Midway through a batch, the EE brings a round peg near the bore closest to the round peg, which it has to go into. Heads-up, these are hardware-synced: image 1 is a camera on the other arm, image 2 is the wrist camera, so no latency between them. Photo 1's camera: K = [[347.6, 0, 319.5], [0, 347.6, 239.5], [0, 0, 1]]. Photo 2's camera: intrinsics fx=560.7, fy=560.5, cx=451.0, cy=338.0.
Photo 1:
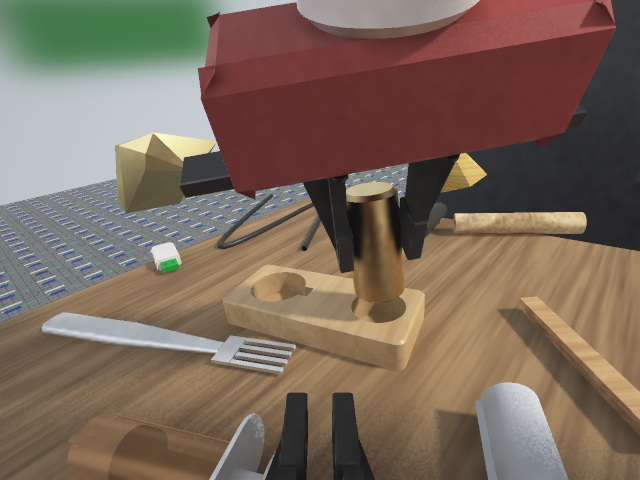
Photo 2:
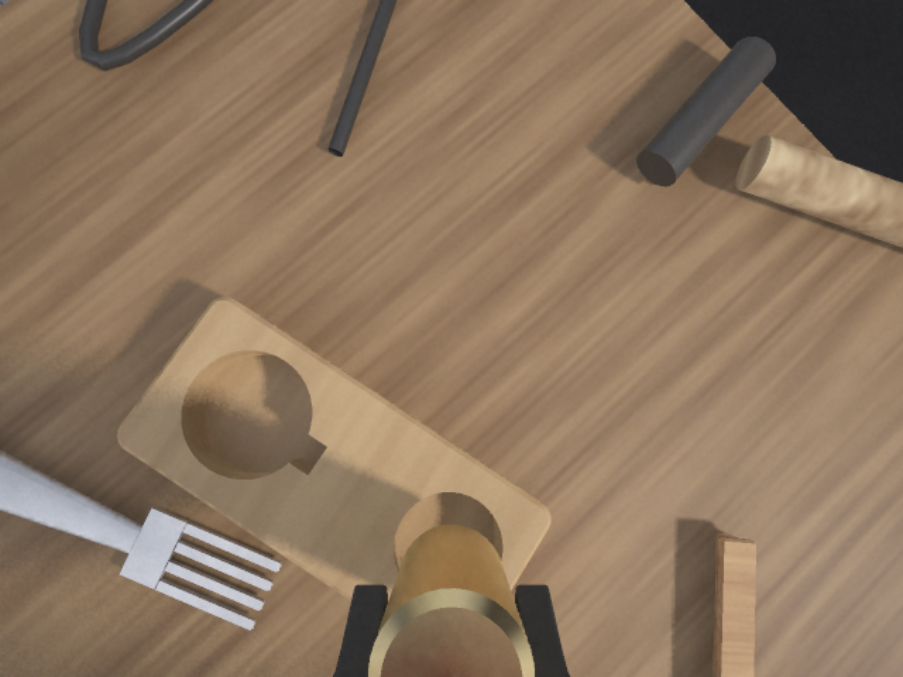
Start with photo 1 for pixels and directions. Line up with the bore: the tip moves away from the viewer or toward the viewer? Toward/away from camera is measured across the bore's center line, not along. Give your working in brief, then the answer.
Photo 1: tip at [379, 291], bore at [378, 305]
Photo 2: tip at [451, 576], bore at [448, 548]
Let g be the gap along the axis, d the offset away from photo 1's camera, and s the offset to the right in photo 1
s ≈ 0.9 mm
In photo 1 it looks 7.1 mm out along the axis: 0.82 g + 0.57 d = 7.1
In photo 2 it looks 6.2 mm out along the axis: 0.24 g - 0.86 d + 0.44 s = 6.2
Solving: g = 11.2 mm, d = -3.6 mm
So: away
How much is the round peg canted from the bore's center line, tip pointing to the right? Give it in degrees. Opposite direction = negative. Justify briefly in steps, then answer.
Tip at [379, 291]
50 mm back along its center line: [369, 194]
If it were straight, that would be at [376, 193]
The difference has a component of 7.5 px to the left
At about 2.32 px/mm, that's 7.5 / 2.32 = 3.2 mm
Its rear end leans asin(3.2 / 50) = 4° that way, so its tip points to the right
So: +4
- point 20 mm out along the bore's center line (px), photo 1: [377, 272]
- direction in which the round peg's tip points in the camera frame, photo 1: [0.16, 0.91, 0.39]
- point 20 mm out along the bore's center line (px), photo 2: [453, 571]
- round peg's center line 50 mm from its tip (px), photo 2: [451, 674]
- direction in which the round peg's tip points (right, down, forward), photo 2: [0.00, 0.13, 0.99]
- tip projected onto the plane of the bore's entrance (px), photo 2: [448, 563]
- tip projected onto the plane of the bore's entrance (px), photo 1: [380, 310]
